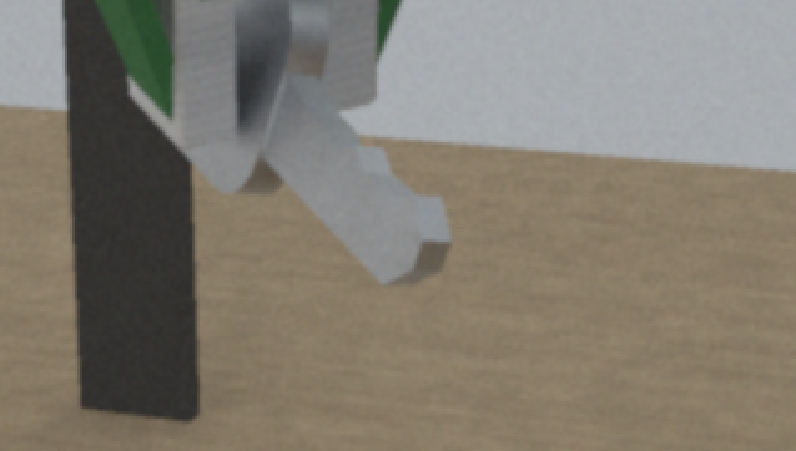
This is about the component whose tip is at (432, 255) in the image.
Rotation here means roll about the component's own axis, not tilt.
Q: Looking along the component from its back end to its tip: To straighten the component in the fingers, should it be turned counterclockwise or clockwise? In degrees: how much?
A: 19° clockwise
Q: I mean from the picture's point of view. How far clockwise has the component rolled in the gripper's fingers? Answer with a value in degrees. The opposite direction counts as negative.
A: 19
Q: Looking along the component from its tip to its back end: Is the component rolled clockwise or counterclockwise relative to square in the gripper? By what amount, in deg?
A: 19° clockwise
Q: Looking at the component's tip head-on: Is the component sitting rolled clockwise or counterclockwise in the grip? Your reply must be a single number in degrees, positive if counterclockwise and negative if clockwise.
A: -19
